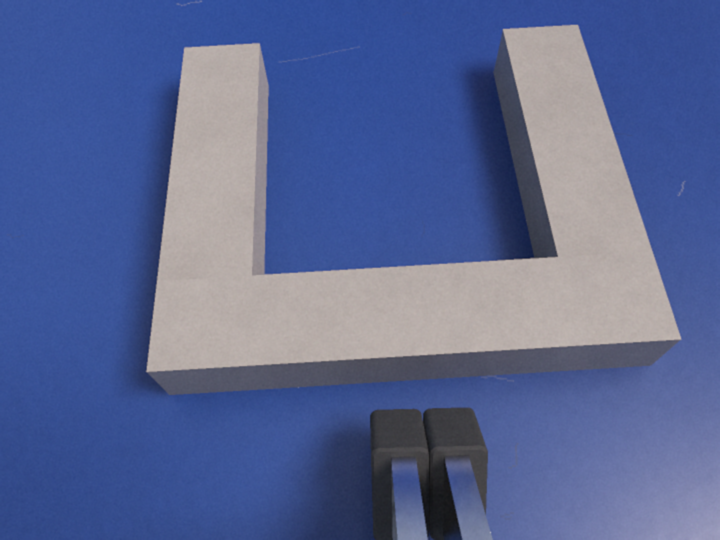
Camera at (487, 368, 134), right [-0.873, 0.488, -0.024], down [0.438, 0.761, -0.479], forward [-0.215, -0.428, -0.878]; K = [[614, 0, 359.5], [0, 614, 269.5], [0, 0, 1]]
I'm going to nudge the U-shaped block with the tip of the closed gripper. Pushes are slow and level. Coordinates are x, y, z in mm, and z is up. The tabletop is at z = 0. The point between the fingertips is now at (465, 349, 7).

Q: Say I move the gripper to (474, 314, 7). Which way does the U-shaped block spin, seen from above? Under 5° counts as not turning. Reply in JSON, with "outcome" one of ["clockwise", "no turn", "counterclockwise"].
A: {"outcome": "clockwise"}

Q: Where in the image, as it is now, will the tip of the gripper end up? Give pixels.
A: (303, 329)
